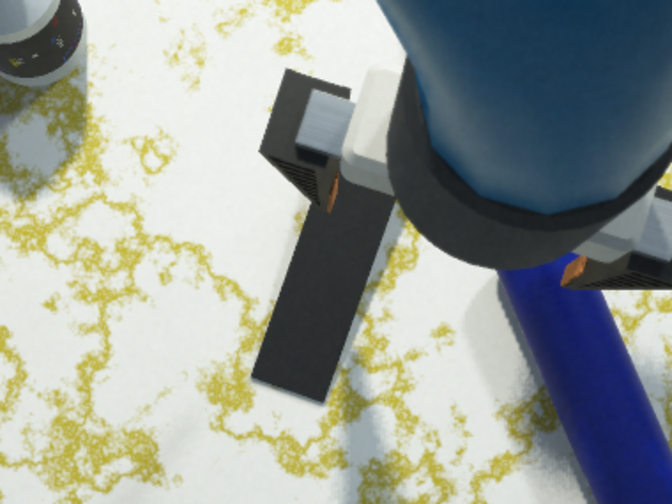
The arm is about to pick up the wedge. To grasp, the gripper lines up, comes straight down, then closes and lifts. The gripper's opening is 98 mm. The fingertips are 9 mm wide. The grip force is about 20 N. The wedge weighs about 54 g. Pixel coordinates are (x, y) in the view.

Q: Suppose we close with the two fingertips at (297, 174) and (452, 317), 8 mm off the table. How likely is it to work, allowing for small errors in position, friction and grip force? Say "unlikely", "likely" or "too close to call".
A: likely
